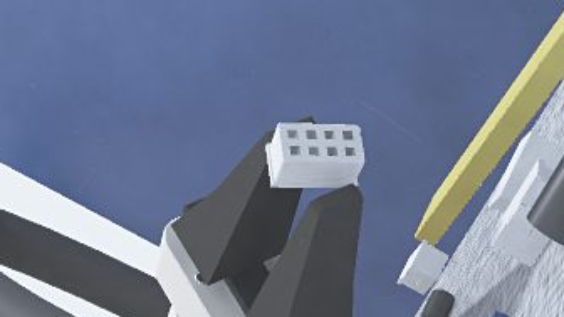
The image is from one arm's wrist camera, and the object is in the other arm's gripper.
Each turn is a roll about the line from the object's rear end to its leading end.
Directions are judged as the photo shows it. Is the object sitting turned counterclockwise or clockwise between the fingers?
clockwise
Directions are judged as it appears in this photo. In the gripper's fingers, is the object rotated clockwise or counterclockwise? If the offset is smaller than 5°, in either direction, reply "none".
clockwise
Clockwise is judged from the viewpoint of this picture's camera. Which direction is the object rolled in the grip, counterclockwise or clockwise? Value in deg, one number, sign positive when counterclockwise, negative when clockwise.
-23.7
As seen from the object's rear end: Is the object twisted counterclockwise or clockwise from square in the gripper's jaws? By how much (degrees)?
counterclockwise, 23.7°
